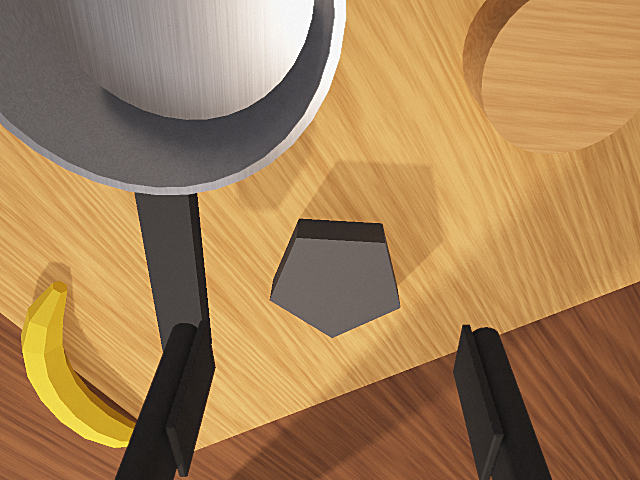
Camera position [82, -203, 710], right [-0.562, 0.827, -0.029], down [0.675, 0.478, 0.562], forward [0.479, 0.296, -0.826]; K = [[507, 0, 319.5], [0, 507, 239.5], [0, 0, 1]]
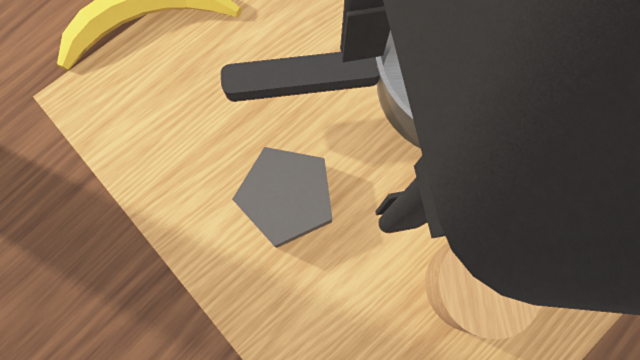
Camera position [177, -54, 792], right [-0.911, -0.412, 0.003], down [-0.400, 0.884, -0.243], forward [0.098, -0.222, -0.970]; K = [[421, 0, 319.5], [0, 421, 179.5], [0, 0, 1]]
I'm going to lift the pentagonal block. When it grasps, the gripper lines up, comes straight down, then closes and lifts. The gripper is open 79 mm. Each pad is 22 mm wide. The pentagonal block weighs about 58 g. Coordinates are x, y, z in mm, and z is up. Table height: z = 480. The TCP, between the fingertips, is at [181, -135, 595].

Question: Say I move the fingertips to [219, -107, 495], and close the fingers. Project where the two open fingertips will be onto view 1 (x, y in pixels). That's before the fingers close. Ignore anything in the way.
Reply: [263, 270] and [410, 272]

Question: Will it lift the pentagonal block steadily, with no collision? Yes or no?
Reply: Yes

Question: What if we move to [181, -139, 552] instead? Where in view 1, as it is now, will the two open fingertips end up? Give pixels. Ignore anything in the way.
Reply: [225, 259] and [427, 261]
